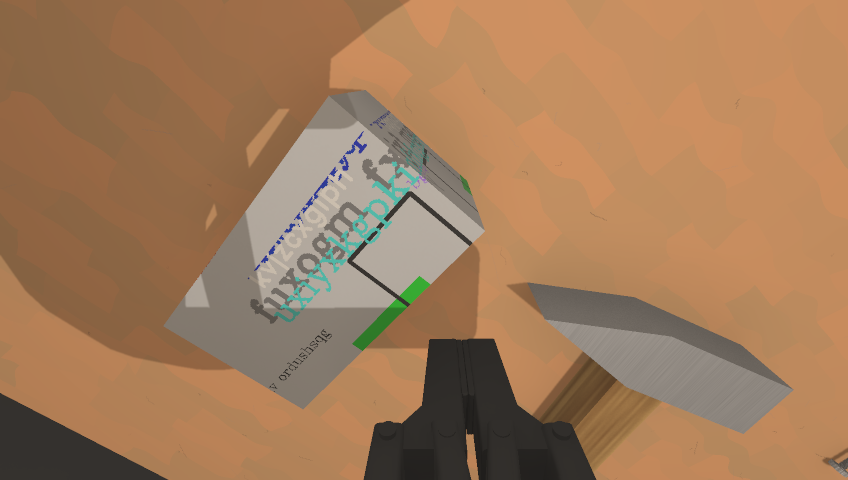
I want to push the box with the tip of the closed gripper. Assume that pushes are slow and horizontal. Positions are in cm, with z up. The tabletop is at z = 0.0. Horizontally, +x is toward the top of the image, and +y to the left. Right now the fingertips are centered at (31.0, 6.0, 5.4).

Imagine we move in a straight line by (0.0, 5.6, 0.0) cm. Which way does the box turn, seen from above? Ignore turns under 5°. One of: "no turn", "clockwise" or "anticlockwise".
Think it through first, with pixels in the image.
The push goes from (461, 357) to (308, 355).
In the image, it goes mostly left.
The center of mass is at (335, 243). Projected to the push's height, it's at (317, 274).
The push's line passes below the center of mass.
Pushing left, below the center of mass, turns it clockwise.
Answer: clockwise

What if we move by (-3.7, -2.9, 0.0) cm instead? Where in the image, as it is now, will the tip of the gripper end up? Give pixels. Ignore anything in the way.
(529, 432)

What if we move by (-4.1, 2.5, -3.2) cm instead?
(401, 380)

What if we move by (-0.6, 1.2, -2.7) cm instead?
(428, 325)

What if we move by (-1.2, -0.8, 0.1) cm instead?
(481, 386)

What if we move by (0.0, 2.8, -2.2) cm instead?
(389, 321)
